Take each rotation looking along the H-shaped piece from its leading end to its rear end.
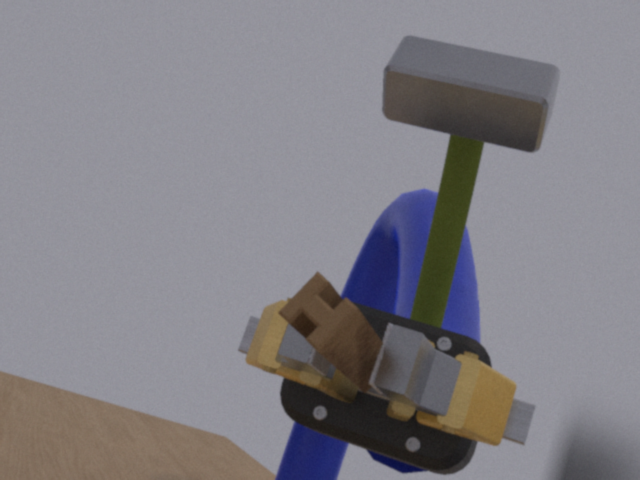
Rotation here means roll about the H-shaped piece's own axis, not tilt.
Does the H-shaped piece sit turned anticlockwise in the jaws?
No
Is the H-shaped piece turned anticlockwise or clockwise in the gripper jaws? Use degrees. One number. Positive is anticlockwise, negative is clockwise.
-25
